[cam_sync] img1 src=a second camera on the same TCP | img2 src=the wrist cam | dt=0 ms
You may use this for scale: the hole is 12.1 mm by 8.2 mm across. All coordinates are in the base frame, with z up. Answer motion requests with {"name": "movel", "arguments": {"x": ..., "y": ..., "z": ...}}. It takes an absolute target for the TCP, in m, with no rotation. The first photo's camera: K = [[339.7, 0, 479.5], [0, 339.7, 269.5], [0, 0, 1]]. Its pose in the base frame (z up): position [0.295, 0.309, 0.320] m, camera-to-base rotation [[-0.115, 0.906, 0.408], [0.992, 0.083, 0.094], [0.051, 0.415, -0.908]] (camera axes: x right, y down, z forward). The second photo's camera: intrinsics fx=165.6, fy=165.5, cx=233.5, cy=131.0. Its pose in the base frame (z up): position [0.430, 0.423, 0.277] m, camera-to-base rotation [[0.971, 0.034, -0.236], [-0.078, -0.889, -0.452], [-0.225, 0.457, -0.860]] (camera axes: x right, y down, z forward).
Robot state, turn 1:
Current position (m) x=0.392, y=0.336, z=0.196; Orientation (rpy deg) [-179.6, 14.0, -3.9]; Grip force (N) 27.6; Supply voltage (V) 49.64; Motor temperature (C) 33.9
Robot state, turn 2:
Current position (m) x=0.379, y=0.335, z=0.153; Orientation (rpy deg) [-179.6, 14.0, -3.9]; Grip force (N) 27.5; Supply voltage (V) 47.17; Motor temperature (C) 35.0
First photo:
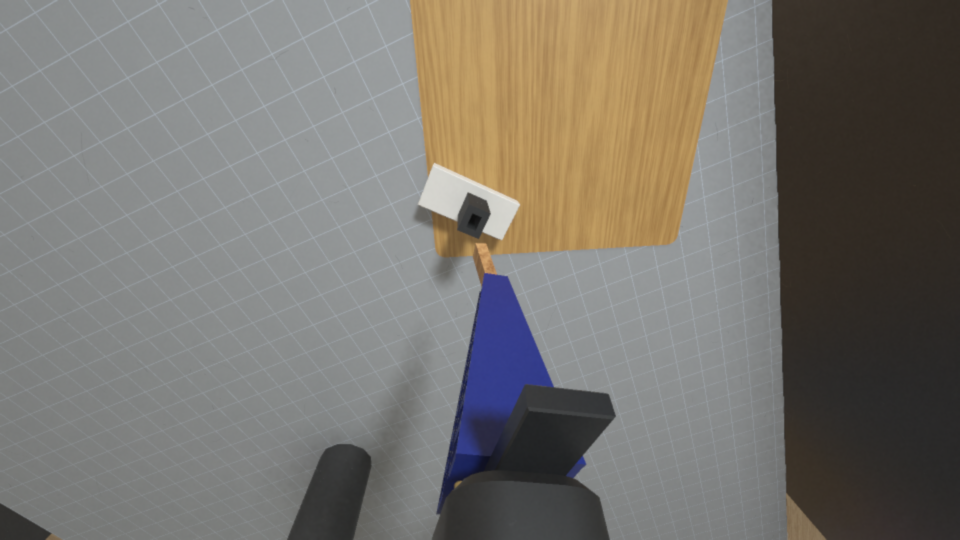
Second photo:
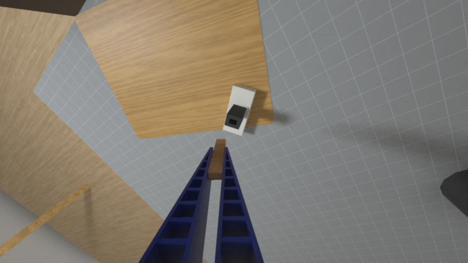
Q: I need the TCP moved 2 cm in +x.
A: {"name": "movel", "arguments": {"x": 0.399, "y": 0.335, "z": 0.153}}

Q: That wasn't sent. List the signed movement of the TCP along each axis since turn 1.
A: x=-0.013, y=-0.001, z=-0.043
